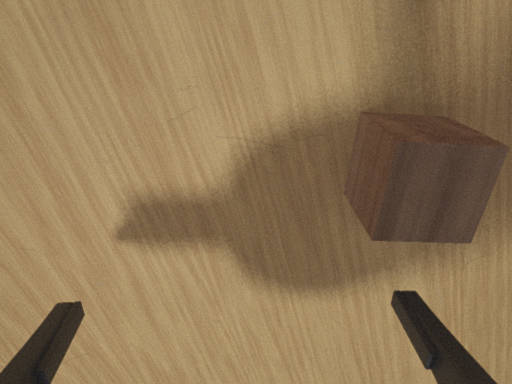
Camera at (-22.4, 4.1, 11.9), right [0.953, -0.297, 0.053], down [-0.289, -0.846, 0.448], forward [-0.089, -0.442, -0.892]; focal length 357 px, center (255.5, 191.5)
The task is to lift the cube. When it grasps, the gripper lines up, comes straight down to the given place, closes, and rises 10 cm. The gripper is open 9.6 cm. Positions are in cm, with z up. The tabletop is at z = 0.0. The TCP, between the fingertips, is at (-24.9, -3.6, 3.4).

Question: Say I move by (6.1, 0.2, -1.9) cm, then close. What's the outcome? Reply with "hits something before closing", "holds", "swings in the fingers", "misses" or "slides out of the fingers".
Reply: holds

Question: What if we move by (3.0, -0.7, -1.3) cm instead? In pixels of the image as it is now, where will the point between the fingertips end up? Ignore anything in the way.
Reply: (328, 266)

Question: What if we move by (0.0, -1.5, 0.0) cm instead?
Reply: (254, 333)
